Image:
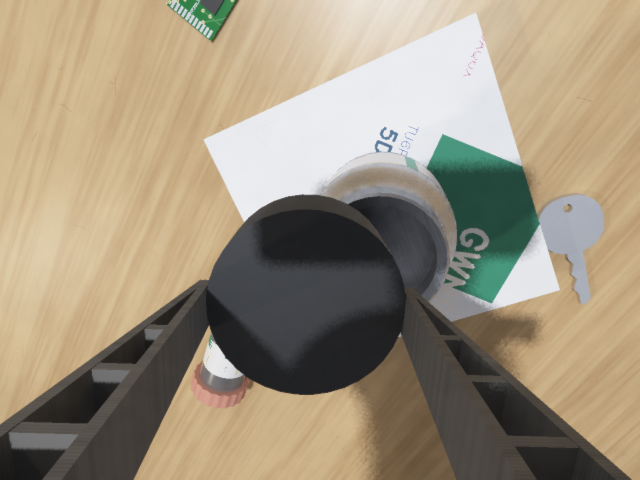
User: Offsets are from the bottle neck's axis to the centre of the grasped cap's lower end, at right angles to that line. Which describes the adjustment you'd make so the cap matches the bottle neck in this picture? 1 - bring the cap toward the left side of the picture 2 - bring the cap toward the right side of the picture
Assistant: 2
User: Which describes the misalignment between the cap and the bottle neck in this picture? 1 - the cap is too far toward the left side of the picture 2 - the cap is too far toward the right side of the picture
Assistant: 1
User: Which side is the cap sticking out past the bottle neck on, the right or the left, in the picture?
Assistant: left
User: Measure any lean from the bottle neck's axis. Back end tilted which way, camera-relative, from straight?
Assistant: Toward the camera.
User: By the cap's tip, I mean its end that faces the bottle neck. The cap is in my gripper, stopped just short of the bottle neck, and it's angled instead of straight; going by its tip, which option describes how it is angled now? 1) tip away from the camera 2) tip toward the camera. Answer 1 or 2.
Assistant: 1
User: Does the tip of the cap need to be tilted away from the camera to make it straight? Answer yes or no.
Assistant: no
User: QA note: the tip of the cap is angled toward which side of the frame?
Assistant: Left
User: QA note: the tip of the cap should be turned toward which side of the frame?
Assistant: Right
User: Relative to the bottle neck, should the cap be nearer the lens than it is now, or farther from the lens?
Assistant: Nearer
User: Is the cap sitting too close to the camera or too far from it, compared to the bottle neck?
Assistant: Too far
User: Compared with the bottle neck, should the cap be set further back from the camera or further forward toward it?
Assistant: Further forward
